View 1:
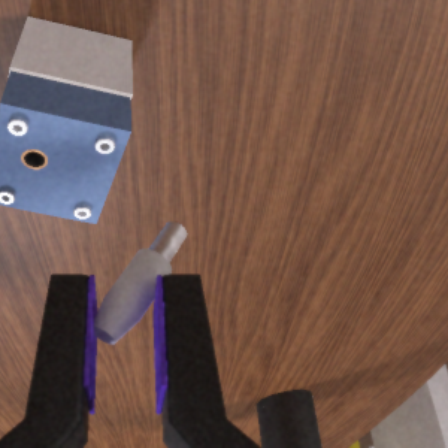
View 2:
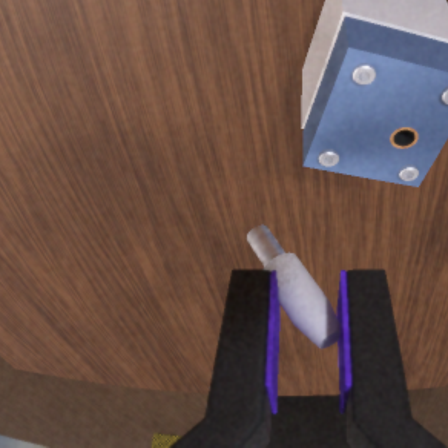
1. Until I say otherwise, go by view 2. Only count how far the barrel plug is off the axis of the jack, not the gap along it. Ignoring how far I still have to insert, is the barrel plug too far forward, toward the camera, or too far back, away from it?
It's too far back.
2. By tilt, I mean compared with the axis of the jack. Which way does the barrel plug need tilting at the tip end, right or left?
Right
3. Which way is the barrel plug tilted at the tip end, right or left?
Left
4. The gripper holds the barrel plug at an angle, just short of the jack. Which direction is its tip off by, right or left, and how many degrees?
Left, 30.9 degrees
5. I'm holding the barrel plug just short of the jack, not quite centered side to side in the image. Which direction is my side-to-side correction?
Rightward.
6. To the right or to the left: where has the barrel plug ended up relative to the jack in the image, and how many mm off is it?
To the left, 36.5 mm
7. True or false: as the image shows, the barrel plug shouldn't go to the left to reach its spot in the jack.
True
